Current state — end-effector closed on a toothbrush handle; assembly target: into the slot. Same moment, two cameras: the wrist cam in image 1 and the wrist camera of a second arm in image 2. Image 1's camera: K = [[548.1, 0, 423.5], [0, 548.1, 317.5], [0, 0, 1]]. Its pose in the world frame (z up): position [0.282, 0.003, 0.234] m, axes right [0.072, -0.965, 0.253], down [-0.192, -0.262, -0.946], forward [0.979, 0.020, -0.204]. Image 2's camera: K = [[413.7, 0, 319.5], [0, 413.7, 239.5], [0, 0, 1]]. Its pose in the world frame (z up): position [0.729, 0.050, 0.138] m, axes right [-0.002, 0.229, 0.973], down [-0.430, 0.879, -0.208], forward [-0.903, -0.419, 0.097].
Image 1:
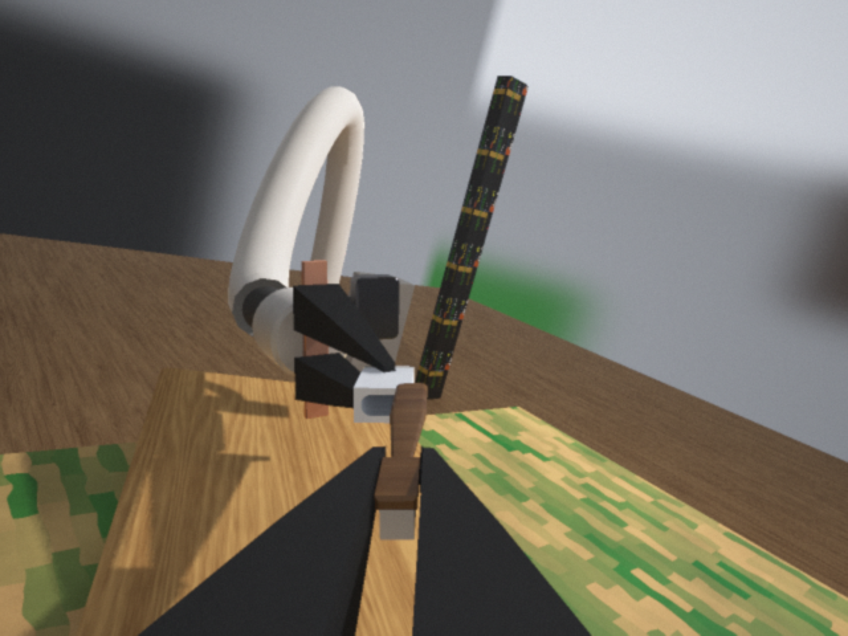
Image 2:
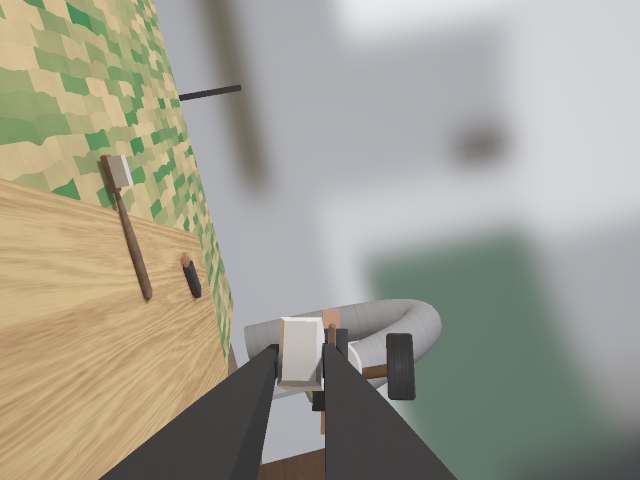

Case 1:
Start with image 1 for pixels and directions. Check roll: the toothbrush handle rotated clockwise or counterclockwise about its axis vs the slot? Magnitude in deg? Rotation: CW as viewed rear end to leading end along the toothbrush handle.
1° counterclockwise
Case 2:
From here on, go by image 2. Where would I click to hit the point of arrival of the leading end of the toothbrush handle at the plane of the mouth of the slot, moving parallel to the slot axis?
(331, 332)
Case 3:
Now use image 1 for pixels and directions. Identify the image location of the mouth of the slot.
(382, 405)
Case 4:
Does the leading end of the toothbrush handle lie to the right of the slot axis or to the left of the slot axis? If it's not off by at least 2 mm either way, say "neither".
right
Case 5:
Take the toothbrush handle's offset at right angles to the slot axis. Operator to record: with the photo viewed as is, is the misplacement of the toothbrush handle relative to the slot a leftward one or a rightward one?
Rightward
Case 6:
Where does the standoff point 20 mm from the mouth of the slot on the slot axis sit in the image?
(377, 420)
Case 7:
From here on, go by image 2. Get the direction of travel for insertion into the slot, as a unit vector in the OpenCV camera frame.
[-0.03, -0.38, -0.92]
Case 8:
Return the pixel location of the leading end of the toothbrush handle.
(332, 335)
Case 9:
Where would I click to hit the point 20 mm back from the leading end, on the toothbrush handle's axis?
(332, 341)
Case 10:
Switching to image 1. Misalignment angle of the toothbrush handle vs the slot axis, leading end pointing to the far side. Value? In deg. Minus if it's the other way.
0
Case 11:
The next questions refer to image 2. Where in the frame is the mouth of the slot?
(306, 361)
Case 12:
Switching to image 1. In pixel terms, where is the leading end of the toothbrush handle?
(412, 385)
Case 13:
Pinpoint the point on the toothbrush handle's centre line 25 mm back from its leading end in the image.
(409, 403)
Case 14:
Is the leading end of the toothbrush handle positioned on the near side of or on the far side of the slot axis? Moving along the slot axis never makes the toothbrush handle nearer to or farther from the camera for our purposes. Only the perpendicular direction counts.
near side
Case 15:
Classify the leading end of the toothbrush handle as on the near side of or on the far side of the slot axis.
near side
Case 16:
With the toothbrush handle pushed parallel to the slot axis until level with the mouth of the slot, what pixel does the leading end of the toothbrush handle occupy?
(412, 380)
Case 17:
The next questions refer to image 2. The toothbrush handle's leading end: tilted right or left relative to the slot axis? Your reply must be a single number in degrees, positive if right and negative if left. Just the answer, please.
0
